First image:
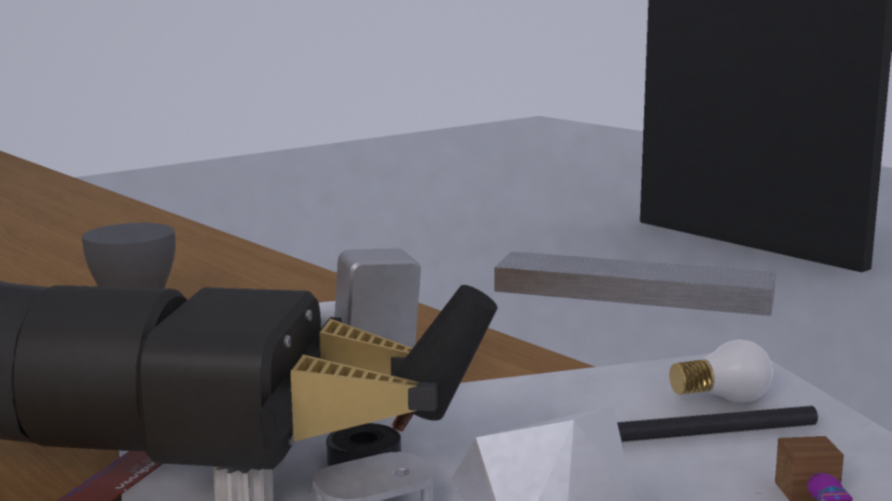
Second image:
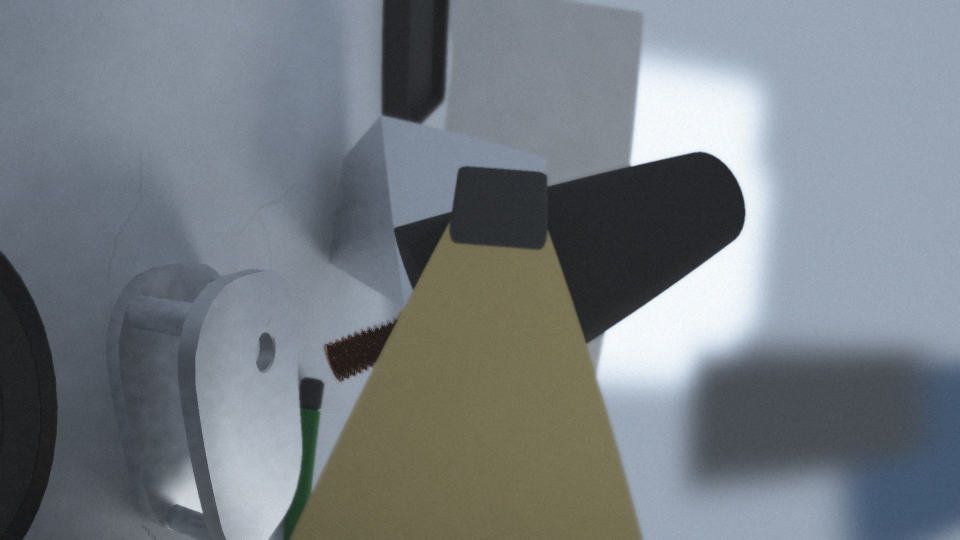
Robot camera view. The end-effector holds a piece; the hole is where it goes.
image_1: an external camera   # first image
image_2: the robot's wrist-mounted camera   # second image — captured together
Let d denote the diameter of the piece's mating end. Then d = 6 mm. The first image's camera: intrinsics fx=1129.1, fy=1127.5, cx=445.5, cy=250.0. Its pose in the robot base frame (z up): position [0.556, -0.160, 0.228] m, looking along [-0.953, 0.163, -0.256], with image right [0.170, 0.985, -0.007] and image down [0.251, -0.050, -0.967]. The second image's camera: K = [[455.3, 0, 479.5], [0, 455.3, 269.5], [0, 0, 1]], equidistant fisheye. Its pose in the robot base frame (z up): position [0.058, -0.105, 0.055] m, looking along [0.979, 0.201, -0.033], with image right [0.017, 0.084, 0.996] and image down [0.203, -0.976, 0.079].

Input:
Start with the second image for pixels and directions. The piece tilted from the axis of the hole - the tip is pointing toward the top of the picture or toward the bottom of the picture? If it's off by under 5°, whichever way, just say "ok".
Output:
Down

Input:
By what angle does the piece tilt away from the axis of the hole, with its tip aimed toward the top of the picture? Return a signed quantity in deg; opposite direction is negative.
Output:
-29

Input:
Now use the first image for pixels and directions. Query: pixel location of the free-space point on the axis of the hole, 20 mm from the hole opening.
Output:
x=400, y=427

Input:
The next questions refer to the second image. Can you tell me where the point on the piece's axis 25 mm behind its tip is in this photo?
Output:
x=495, y=294

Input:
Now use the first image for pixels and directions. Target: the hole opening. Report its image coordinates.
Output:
x=400, y=472

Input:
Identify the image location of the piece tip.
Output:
x=397, y=427

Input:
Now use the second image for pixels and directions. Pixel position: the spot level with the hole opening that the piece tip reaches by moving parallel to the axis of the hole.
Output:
x=235, y=348

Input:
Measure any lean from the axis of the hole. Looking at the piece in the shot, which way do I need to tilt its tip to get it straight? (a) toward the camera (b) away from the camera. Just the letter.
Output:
b

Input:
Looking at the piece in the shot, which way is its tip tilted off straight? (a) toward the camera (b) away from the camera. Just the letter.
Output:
a

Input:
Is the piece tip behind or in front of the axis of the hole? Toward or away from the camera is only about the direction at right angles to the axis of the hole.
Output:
In front

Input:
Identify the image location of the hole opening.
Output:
x=265, y=351

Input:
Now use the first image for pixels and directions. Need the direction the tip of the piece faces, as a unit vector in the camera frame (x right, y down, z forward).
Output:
[-0.50, 0.82, 0.28]

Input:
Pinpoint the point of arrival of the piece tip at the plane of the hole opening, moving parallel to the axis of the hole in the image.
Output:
x=398, y=461

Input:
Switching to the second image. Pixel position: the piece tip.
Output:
x=331, y=363

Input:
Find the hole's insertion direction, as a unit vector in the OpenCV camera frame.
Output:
[-1.00, -0.08, 0.03]

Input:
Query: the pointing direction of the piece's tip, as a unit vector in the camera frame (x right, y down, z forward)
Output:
[-0.90, 0.38, -0.21]

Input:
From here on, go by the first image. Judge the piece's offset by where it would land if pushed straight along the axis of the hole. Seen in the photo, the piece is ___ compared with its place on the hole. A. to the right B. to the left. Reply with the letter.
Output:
B

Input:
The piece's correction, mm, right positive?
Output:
1.1 mm

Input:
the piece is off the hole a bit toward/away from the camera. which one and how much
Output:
away, 10.0 mm
